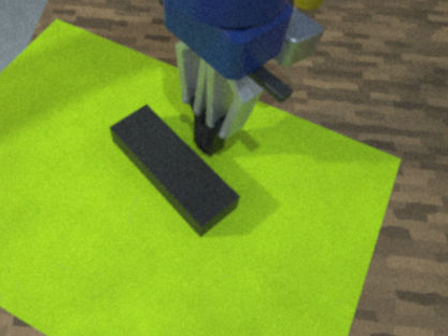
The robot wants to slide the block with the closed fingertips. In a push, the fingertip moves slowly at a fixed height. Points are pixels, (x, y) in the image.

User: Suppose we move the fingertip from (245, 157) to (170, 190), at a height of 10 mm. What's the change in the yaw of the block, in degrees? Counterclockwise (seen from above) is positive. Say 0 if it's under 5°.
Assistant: -33
